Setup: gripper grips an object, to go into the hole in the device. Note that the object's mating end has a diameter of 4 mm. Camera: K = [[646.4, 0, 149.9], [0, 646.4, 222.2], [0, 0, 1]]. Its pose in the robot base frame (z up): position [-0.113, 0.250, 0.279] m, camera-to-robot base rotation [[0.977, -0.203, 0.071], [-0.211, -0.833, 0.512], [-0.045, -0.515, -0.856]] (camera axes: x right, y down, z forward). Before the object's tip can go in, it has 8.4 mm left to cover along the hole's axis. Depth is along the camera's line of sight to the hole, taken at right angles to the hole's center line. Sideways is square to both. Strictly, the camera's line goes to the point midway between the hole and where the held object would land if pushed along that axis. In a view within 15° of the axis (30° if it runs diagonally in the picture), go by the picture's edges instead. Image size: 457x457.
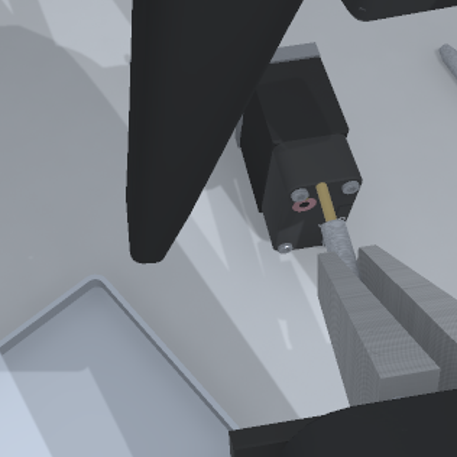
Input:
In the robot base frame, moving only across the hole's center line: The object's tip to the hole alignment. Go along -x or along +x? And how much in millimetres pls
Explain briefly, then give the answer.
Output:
Move right ≈ -8.6 mm, along [0.94, -0.06, 0.33]
Move to the far side ≈ 26.1 mm, along [0.33, -0.02, -0.94]
x: -8.6 × 0.94 + 26.1 × 0.33 = 0.5 mm
Answer: 0.5 mm +x

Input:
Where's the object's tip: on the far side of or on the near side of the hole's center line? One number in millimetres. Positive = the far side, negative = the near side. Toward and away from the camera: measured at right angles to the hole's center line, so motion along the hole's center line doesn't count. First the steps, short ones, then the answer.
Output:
Leading end at (320, 184), hole at (304, 204)
Gap along the axis ≈ 8.4 mm
Pushed straight in, it lands at (314, 166)
Its miss has a component of 32.9 px to the near side
Scale that way ≈ 1.26 px/mm
Offset = 32.9 / 1.26 = 26.1 mm
Answer: -26.1

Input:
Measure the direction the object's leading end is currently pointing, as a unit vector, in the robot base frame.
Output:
[0.10, 0.99, 0.03]

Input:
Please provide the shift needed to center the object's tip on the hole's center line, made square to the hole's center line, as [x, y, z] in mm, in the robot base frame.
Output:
[0.4, 0.0, -27.5]

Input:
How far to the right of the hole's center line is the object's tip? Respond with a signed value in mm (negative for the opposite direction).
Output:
8.6

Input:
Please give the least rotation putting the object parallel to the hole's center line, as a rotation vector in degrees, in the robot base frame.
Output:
[-2, 0, 2]

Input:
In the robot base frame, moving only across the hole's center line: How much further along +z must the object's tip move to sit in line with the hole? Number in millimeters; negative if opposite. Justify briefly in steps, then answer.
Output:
Move right ≈ -8.6 mm, along [0.94, -0.06, 0.33]
Move to the far side ≈ 26.1 mm, along [0.33, -0.02, -0.94]
z: -8.6 × 0.33 + 26.1 × -0.94 = -27.4 mm
Answer: -27.4

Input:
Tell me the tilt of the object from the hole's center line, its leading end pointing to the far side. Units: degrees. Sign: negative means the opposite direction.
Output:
-1

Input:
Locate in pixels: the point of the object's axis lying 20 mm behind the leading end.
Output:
(334, 230)

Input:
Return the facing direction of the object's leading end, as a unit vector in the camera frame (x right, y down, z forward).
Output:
[-0.12, -0.86, 0.49]

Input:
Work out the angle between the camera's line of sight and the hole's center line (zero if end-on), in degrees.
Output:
61

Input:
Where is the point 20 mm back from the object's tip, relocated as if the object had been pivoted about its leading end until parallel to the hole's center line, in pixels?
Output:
(336, 229)
